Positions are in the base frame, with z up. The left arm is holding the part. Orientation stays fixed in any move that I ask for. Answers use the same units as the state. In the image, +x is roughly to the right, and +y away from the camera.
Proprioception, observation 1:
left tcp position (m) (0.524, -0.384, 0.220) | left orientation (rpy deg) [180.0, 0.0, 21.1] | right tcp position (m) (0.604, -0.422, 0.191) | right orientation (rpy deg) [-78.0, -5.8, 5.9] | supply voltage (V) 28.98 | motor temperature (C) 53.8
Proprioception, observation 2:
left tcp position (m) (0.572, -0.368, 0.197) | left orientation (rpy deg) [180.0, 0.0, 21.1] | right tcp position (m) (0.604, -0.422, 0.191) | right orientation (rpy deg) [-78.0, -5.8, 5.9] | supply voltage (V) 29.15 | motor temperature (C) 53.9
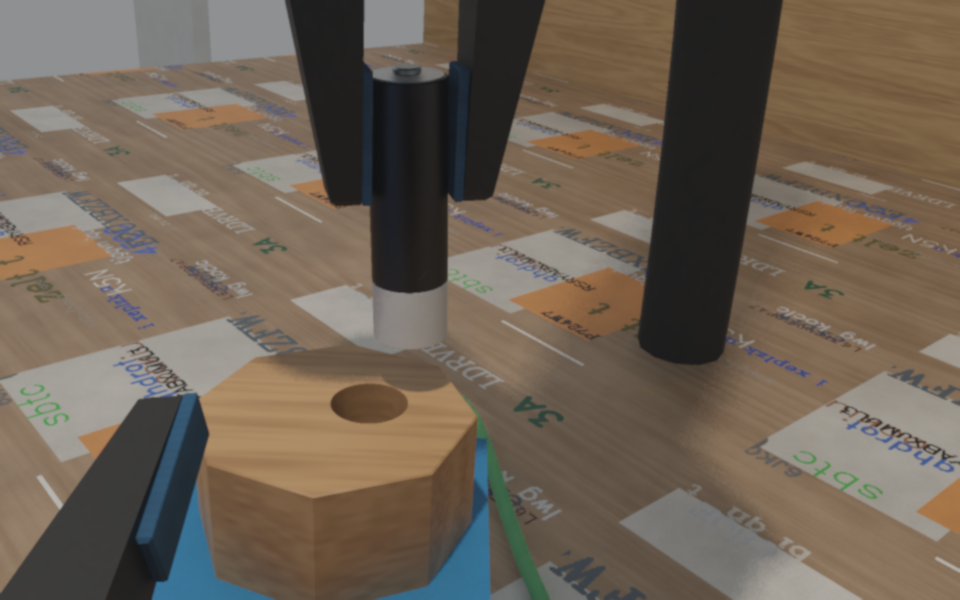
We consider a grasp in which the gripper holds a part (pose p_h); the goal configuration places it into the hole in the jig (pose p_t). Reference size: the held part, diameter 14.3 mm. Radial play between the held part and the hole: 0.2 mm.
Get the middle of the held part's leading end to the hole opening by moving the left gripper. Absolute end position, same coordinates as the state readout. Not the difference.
(0.566, -0.377, 0.186)

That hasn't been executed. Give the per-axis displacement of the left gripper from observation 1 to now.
(0.048, 0.016, -0.023)

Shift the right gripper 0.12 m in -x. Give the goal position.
(0.484, -0.422, 0.191)
